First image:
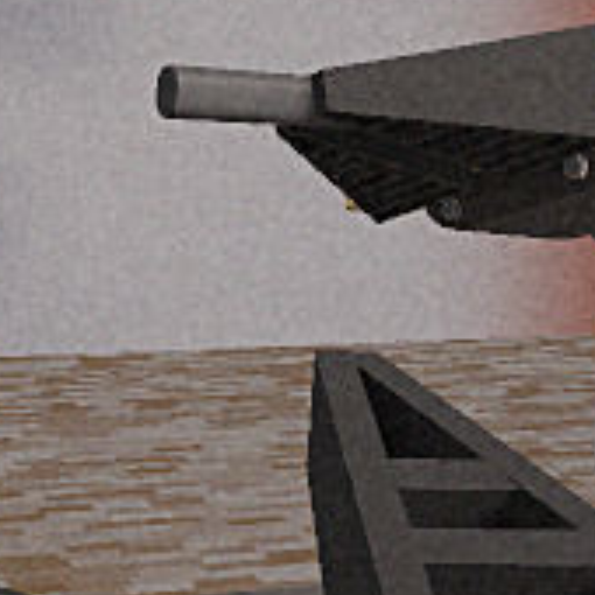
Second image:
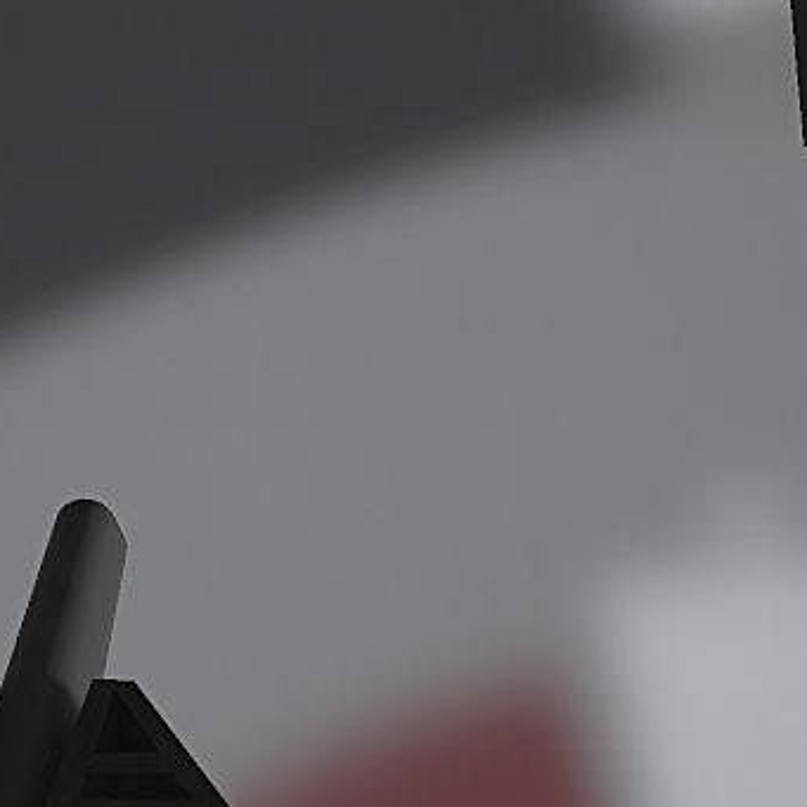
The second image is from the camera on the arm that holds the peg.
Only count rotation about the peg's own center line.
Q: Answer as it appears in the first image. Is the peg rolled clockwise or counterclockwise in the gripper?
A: clockwise
